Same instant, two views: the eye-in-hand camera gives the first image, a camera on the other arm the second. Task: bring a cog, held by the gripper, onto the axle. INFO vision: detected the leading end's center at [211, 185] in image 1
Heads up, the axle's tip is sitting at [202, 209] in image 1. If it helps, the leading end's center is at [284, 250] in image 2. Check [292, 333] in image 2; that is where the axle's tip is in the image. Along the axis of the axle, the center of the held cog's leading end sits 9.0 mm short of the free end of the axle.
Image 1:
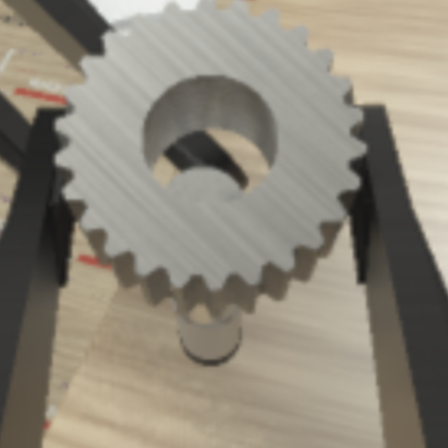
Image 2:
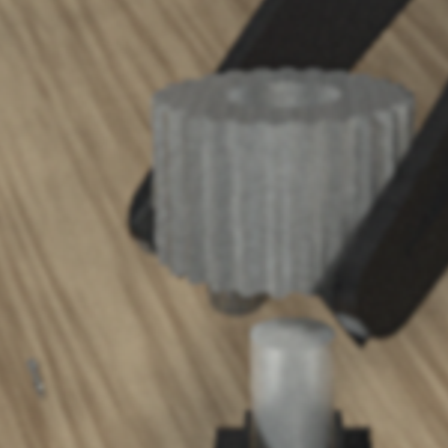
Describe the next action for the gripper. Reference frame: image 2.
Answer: It's lined up and straight, so guide it straight on.
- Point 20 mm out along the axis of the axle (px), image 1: [199, 156]
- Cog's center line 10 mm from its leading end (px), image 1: [210, 158]
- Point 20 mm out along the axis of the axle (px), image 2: [291, 147]
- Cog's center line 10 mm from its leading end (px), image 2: [283, 155]
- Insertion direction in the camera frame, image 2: [0.01, 0.98, 0.22]
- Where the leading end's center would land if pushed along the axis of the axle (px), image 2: [285, 331]
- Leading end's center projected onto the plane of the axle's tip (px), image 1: [212, 207]
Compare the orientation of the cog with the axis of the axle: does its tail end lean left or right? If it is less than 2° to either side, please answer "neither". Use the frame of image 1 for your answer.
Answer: neither
